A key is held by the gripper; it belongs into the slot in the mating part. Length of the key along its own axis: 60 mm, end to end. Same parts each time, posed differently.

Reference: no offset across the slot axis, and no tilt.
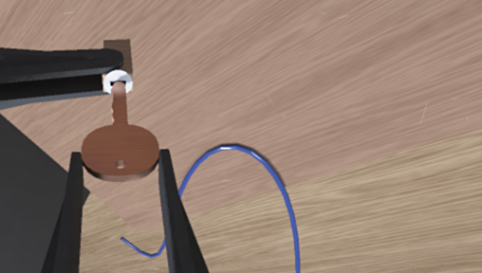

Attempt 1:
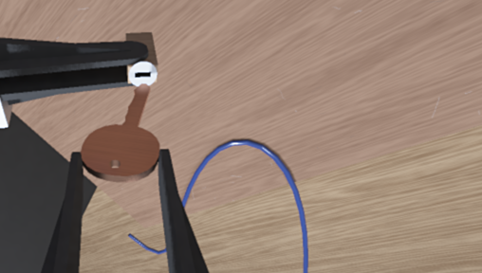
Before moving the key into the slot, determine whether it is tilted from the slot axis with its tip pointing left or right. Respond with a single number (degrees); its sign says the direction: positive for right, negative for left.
14.2
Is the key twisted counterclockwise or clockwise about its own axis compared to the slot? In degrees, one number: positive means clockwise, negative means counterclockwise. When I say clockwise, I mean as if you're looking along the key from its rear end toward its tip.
0.6

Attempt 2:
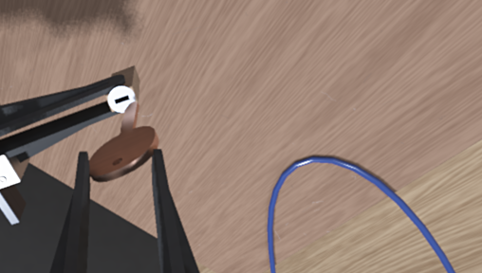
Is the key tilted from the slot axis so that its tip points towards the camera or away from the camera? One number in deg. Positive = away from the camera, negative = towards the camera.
-1.2
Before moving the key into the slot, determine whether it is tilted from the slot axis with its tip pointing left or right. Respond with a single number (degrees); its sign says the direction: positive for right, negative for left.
2.3
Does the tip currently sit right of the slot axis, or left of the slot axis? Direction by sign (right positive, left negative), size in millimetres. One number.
5.2
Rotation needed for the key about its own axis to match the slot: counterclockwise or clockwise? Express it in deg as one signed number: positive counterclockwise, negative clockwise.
-7.9

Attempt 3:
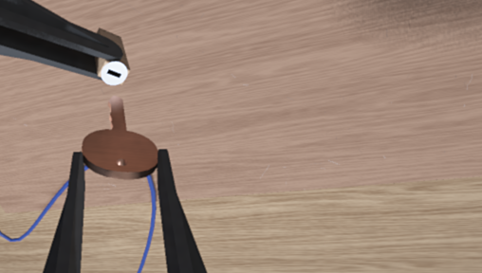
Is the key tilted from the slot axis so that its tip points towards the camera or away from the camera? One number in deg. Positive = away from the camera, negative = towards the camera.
11.4
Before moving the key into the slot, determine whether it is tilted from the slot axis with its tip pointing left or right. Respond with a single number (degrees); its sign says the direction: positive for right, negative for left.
2.6
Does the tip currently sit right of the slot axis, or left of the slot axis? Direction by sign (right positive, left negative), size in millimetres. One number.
-2.1
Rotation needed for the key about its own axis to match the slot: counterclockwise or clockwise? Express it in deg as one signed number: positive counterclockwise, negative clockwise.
-18.8

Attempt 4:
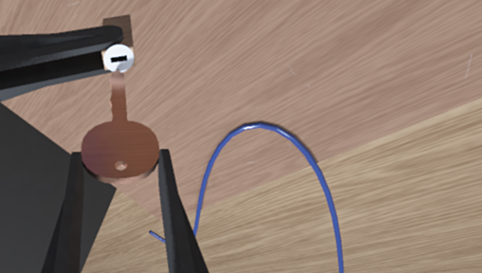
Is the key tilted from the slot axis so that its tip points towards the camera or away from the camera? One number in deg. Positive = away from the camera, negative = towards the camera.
-6.5
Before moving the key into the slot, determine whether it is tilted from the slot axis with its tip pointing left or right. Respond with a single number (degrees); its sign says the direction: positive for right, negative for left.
-0.7
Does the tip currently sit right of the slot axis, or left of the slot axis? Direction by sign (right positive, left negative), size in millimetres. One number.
-1.3
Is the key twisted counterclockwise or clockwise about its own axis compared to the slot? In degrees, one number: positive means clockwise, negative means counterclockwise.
6.5

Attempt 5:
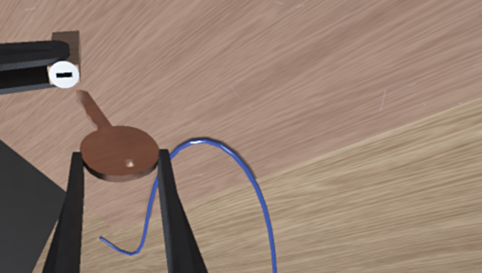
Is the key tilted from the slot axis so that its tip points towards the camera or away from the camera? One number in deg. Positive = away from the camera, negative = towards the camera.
4.7
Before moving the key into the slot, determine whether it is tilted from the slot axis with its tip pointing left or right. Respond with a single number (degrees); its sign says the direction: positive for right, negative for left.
-19.2
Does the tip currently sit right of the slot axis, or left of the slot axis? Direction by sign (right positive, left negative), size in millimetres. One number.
6.6
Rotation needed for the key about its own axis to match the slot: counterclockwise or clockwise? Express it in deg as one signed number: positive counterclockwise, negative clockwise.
3.3

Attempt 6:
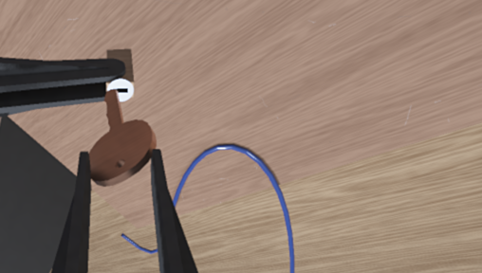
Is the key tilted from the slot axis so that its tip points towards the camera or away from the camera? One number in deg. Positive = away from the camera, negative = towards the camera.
4.8
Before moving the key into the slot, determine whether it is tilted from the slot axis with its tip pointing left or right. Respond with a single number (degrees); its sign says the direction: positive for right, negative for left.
-4.5
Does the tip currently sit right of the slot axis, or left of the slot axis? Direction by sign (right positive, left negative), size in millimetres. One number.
-4.9
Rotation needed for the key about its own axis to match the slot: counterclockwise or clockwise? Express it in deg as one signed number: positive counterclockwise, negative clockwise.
-30.7

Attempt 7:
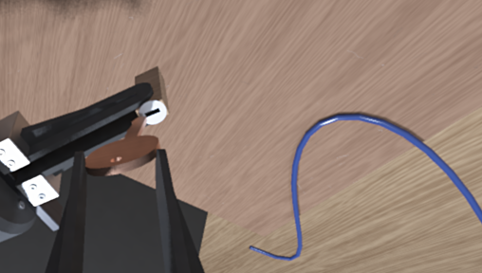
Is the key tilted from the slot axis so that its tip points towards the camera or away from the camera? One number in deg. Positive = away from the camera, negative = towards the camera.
17.4
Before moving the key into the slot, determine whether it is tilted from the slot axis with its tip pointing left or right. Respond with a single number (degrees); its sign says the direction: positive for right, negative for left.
8.9
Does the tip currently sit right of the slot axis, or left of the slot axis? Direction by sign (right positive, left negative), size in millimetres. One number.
-5.5
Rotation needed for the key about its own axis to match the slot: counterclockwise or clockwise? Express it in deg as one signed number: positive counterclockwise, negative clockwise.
8.3
